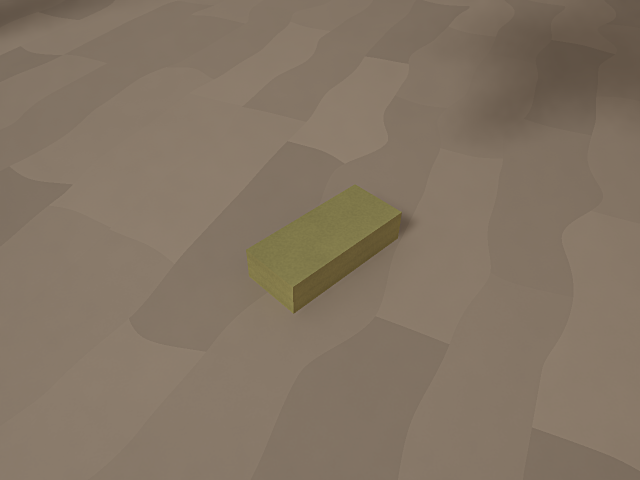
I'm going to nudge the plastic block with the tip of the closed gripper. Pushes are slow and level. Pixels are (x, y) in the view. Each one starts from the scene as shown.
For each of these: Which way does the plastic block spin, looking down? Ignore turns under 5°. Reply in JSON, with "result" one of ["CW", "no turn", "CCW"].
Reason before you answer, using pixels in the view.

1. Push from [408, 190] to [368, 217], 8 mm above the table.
Center of mass: [326, 243]
Looking along the push, its line passes 2 mm left of the center of mass.
That leaves almost no lever to turn it.
Answer: {"result": "no turn"}

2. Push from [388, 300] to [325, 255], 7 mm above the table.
Center of mass: [326, 243]
Looking along the push, its line passes 5 mm left of the center of mass.
Pushing on the left turns it clockwise.
Answer: {"result": "CW"}

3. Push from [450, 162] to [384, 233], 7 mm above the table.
Center of mass: [326, 243]
Looking along the push, its line passes 14 mm left of the center of mass.
Pushing on the left turns it clockwise.
Answer: {"result": "CW"}

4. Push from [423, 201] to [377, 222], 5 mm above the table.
Center of mass: [326, 243]
The line of the push goes through the center of mass.
That leaves almost no lever to turn it.
Answer: {"result": "no turn"}

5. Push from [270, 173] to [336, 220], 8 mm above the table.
Center of mass: [326, 243]
Looking along the push, its line passes 9 mm left of the center of mass.
Pushing on the left turns it clockwise.
Answer: {"result": "CW"}
